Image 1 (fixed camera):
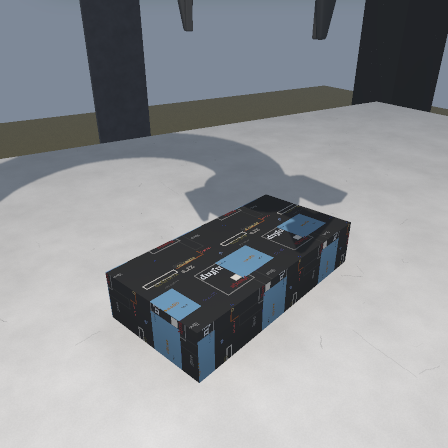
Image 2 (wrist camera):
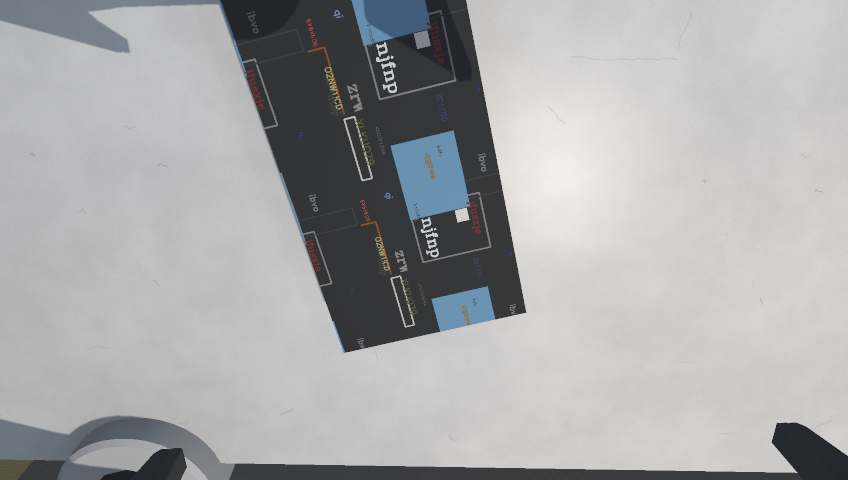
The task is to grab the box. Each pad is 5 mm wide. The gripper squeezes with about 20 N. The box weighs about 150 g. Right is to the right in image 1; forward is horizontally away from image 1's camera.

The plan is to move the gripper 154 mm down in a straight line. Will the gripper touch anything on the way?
Yes
